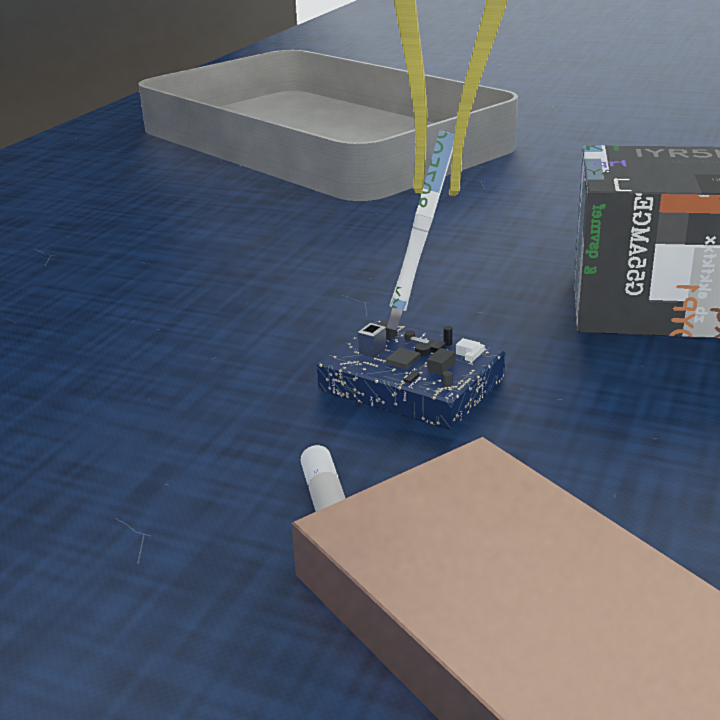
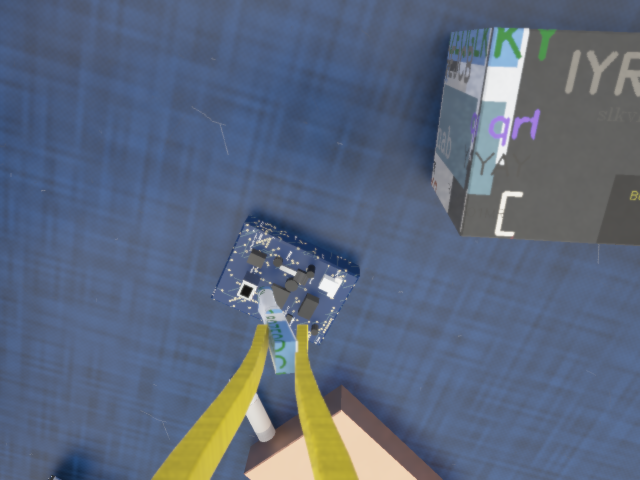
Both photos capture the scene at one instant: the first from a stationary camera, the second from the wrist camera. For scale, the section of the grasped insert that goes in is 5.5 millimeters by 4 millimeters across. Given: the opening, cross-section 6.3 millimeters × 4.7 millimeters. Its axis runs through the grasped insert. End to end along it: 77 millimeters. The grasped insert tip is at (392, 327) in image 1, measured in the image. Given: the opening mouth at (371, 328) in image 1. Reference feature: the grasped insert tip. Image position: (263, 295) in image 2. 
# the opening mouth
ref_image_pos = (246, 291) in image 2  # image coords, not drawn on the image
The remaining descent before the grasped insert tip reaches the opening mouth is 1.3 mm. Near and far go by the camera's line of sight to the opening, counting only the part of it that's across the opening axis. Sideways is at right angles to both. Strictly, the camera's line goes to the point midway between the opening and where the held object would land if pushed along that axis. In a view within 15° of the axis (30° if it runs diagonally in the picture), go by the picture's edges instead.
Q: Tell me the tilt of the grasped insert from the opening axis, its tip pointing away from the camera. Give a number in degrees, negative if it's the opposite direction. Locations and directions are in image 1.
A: -13.5

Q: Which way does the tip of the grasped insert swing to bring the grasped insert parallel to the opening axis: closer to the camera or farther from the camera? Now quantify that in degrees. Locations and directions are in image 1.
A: farther, 13.5 degrees

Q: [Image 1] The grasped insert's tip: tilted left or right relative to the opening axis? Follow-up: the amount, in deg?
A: left, 17.2 degrees

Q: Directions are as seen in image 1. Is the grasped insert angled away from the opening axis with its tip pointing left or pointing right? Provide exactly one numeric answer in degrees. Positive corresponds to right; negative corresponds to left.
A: -17.2

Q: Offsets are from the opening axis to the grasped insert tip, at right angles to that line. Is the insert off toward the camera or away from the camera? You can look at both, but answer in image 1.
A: toward the camera

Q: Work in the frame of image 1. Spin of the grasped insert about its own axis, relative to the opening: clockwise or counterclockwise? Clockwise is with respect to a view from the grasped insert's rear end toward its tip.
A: counterclockwise

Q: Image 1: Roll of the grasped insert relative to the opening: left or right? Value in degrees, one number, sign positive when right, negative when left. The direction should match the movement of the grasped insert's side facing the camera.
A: 25.9

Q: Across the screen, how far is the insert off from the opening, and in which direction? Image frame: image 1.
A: 8.0 mm to the right

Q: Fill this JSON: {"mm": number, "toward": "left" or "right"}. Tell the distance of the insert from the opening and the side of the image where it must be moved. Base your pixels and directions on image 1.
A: {"mm": 8.0, "toward": "left"}
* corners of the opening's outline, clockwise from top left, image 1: (362, 330), (371, 324), (381, 326), (372, 333)
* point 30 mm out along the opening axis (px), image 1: (369, 258)
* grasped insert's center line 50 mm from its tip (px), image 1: (427, 203)
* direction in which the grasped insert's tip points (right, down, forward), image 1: [-0.26, 0.93, 0.27]
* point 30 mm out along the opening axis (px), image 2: (231, 327)
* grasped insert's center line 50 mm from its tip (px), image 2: (276, 329)
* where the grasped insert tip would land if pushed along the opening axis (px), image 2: (264, 294)
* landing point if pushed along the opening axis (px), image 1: (392, 330)

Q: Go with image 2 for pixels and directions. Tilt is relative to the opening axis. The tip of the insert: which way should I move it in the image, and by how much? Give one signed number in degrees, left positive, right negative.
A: -8.9°

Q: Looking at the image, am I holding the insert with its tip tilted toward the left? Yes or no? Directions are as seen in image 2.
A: Yes
